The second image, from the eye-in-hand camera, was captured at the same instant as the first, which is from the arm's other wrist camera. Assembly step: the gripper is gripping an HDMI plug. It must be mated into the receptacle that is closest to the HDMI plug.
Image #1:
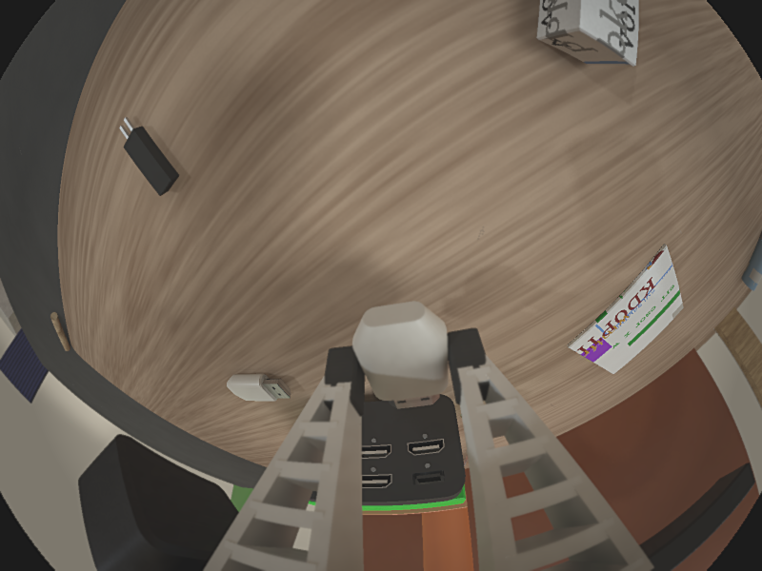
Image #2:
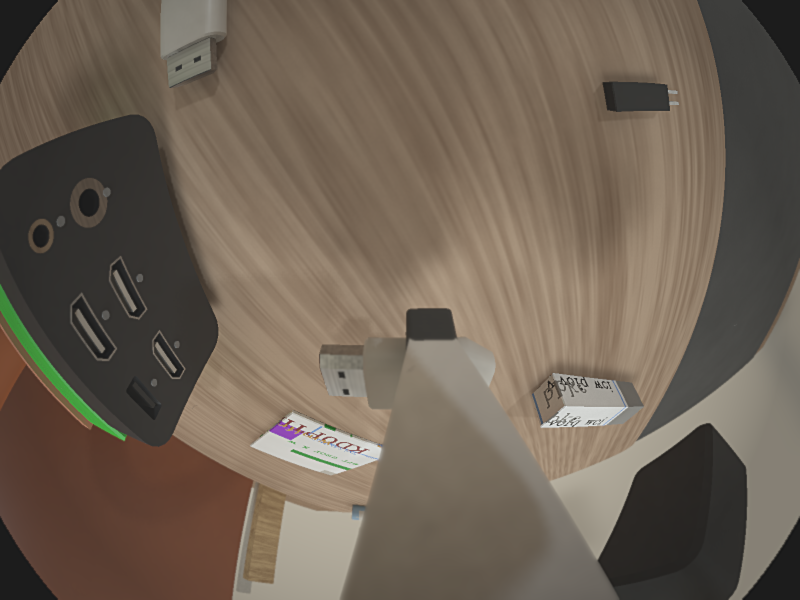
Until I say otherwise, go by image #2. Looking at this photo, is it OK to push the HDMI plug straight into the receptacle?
Yes. It's lined up and straight, so push it straight in.
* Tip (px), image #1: (414, 400)
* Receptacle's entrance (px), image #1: (425, 447)
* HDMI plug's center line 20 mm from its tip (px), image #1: (404, 359)
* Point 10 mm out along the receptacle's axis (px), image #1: (424, 440)
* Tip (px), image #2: (325, 374)
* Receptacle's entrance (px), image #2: (167, 358)
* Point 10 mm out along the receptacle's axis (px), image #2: (192, 362)
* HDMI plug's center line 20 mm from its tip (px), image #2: (420, 375)
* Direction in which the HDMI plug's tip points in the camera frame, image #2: [-1.00, 0.00, 0.00]
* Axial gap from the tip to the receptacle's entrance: 47 mm
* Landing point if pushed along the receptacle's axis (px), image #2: (167, 358)
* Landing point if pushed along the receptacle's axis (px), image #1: (426, 447)
